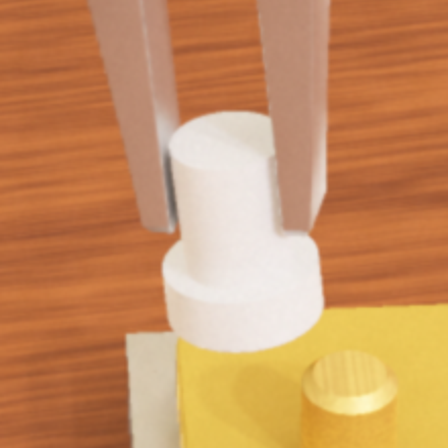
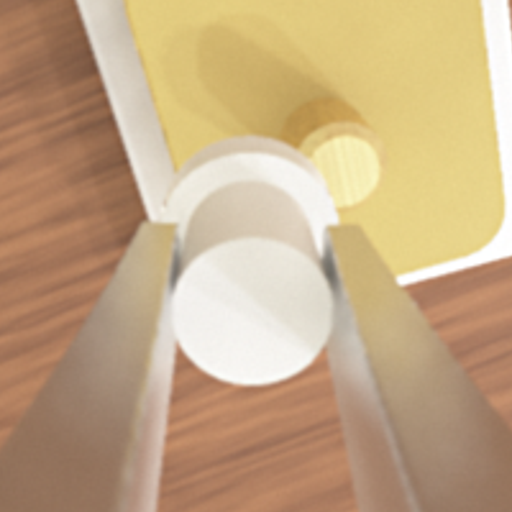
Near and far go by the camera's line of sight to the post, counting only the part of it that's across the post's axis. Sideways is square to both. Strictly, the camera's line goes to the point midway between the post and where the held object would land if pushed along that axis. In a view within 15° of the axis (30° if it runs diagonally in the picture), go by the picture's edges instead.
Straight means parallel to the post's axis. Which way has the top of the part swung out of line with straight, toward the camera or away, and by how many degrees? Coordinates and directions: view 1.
Away from the camera, 5°
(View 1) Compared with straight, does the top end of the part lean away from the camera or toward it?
away
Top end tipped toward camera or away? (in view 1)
away
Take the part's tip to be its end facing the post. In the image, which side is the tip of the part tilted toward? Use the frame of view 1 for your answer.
Right
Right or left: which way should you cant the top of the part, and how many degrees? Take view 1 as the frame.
Right, 6 degrees
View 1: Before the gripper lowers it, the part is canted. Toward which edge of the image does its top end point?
Left
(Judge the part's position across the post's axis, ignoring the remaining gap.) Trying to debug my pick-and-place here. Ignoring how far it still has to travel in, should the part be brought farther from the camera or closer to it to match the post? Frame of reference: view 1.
Closer
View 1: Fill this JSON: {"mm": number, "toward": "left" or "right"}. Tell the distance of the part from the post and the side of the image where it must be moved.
{"mm": 18, "toward": "right"}
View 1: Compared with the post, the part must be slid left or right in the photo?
Right
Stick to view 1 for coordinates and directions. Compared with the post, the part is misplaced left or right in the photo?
Left
